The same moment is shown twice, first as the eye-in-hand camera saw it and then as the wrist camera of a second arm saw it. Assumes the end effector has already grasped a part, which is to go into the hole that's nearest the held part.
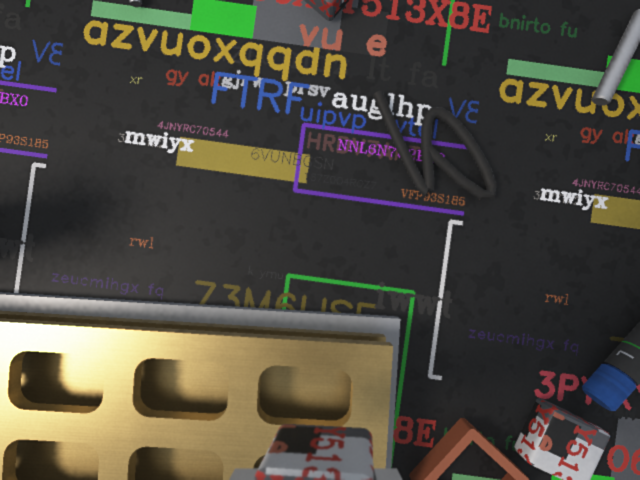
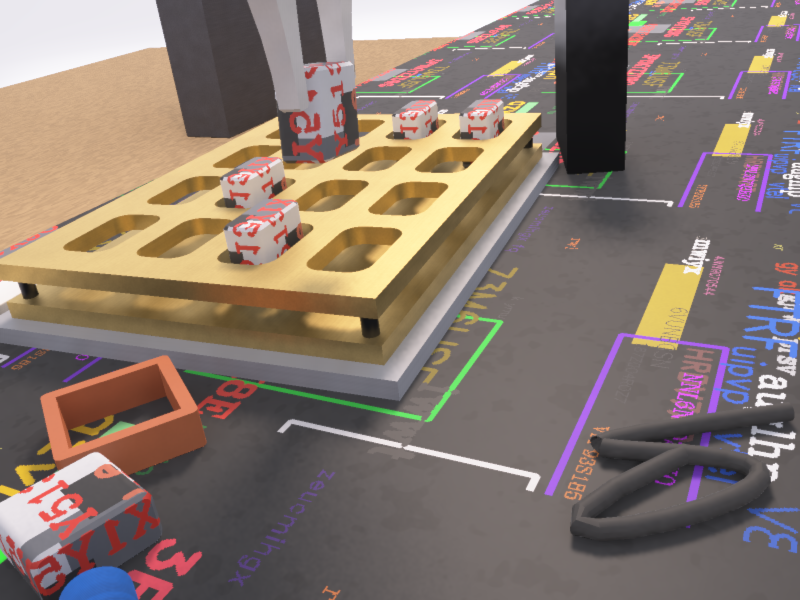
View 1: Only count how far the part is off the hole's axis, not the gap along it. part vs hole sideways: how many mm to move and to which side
6 mm, left

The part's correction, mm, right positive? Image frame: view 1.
-6 mm

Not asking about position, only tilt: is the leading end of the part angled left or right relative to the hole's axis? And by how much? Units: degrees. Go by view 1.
Right, 7 degrees

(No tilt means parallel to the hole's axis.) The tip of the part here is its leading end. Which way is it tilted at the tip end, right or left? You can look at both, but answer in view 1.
right

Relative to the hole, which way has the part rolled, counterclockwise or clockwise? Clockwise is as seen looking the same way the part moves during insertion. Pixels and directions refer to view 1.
Counterclockwise

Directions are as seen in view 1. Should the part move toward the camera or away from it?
toward

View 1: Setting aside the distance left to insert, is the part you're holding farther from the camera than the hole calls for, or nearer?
Farther
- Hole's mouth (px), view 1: (304, 396)
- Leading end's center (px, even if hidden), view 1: (324, 448)
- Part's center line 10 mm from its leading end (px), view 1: (320, 468)
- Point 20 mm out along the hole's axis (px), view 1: (302, 421)
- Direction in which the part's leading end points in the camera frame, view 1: [0.12, 0.01, 0.99]
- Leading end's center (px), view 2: (322, 155)
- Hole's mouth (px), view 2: (355, 247)
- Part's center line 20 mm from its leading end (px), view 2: (315, 80)
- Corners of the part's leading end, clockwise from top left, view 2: (284, 163), (322, 148), (358, 148), (323, 163)
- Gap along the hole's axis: 30 mm
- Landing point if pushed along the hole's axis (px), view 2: (338, 256)
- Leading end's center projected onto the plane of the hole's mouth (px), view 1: (323, 405)
